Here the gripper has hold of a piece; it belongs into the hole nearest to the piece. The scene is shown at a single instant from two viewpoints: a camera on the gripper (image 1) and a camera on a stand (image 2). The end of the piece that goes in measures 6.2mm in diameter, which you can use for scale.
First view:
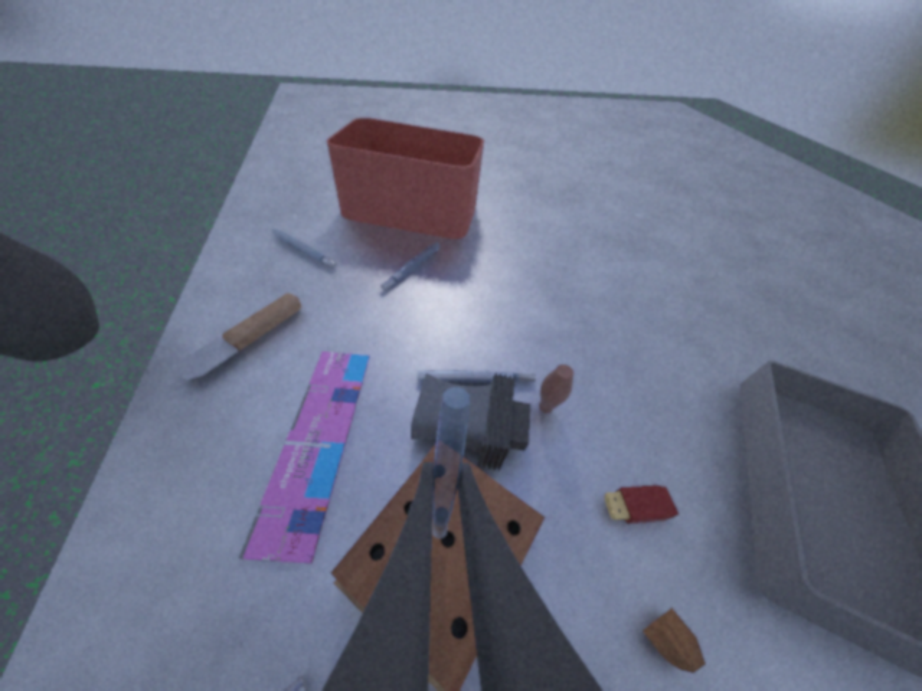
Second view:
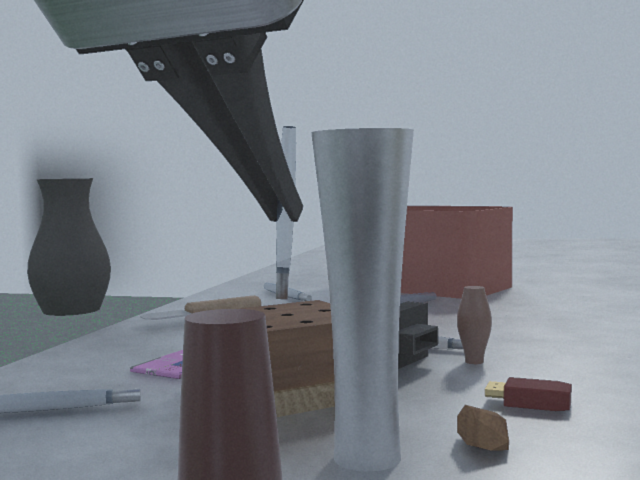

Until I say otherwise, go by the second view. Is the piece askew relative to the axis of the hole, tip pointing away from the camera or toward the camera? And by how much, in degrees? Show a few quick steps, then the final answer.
If it were straight, the piece would be seen about 81° from end-on
It's seen about 87° from end-on
Its tail end leans 87 - 81 = 6° away from the camera, so its tip points toward the camera
=> Toward, 6°
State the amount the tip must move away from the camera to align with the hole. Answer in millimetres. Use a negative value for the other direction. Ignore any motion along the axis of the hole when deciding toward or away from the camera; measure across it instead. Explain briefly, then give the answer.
Tip at (281, 298), hole at (287, 314)
Gap along the axis ≈ 7.5 mm
Pushed straight in, it lands at (281, 313)
Its miss has a component of 1.3 px away from the camera
Scale that way ≈ 0.37 px/mm
Offset = 1.3 / 0.37 = 3.5 mm
=> -3.5
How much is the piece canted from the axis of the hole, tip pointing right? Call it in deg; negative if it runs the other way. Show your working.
Tip at (281, 298)
50 mm back along its center line: (286, 200)
If it were straight, that would be at (279, 199)
The difference has a component of 7.1 px right
At about 1.99 px/mm, that's 7.1 / 1.99 = 3.6 mm
Its tail end leans asin(3.6 / 50) = 4° that way, so its tip points left
=> -4
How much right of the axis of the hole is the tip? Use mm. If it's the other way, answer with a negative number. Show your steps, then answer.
Tip at (281, 298), hole at (287, 314)
Gap along the axis ≈ 7.5 mm
Pushed straight in, it lands at (281, 313)
Its miss has a component of 5.3 px left
Scale that way ≈ 1.99 px/mm
Offset = 5.3 / 1.99 = 2.7 mm
=> -2.7
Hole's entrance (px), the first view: (448, 539)
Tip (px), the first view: (439, 530)
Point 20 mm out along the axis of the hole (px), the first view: (450, 528)
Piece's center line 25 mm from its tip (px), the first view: (442, 504)
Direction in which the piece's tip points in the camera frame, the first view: [-0.09, 0.74, 0.66]
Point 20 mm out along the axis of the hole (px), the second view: (286, 275)
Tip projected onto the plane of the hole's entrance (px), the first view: (438, 534)
